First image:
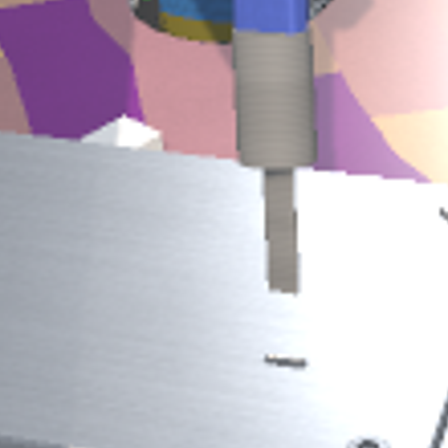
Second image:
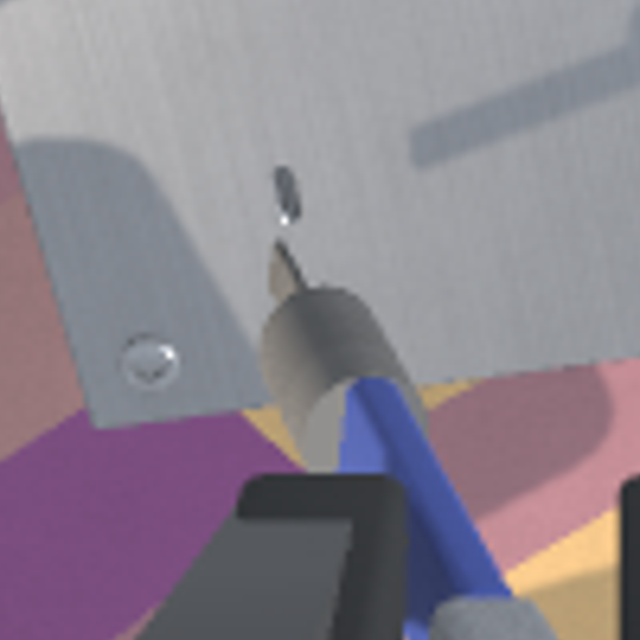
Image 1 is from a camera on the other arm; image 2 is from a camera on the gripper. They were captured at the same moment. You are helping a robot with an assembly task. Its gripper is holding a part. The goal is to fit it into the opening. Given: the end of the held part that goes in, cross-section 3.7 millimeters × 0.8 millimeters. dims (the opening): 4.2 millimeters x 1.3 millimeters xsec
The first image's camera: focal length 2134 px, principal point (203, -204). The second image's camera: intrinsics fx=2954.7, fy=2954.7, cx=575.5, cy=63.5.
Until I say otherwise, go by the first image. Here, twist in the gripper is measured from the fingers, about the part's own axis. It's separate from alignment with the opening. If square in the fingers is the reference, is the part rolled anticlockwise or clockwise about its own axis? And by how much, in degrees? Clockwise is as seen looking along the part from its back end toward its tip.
Hard to tell from this view: somewhere between 27° clockwise and 2° anticlockwise. I'd look again from closer, or from another side.
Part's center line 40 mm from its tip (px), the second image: (426, 556)
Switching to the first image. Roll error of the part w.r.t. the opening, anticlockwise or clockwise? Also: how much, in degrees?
Can't tell exactly from this view: somewhere between 41° clockwise and 12° clockwise. I'd look again from closer, or from another side.
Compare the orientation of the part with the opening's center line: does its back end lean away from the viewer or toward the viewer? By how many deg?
Away, 19°
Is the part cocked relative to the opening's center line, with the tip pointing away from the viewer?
No
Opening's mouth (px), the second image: (287, 195)
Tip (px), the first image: (284, 291)
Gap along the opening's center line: 8 mm
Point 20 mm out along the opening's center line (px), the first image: (276, 190)
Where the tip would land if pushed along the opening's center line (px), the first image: (287, 361)
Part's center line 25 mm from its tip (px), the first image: (271, 38)
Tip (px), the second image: (275, 264)
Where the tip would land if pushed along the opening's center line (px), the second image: (287, 197)
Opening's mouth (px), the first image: (285, 361)
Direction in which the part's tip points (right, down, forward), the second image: [-0.29, -0.32, 0.90]
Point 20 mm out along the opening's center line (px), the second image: (256, 363)
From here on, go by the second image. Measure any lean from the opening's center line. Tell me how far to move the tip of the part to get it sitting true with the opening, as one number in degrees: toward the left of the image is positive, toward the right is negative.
-15°
